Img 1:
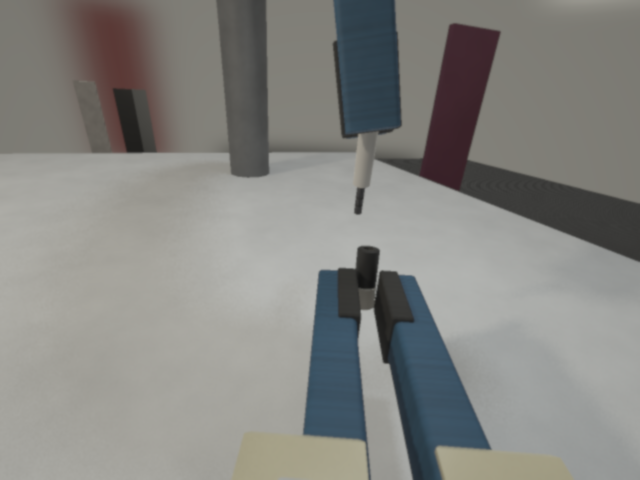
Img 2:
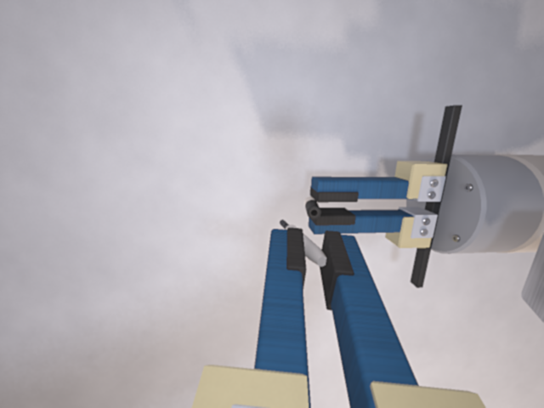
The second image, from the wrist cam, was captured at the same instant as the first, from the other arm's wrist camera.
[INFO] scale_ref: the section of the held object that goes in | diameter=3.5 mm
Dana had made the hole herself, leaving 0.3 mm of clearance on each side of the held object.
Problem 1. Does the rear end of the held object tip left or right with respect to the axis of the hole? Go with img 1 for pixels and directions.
right
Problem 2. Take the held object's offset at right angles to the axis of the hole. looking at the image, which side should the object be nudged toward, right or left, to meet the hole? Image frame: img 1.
right
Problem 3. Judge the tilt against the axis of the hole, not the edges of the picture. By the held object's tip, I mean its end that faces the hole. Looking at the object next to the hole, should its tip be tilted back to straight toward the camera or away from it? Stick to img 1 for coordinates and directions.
Its tip should be tilted back toward the camera.
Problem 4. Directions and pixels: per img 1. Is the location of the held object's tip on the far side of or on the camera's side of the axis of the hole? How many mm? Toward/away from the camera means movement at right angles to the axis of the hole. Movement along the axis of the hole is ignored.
far side, 19.0 mm
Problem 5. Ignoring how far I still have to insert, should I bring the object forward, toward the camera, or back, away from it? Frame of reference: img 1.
I should bring it forward.
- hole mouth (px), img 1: [368, 248]
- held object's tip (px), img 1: [357, 213]
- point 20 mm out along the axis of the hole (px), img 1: [374, 195]
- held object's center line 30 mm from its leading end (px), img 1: [366, 145]
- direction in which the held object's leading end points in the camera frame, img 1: [-0.04, 0.80, 0.60]
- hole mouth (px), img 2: [314, 212]
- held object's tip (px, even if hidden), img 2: [281, 222]
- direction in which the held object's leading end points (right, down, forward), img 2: [-0.31, -0.27, 0.91]
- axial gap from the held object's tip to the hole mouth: 9.5 mm
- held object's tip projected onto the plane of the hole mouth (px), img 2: [282, 216]
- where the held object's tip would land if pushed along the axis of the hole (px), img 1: [355, 234]
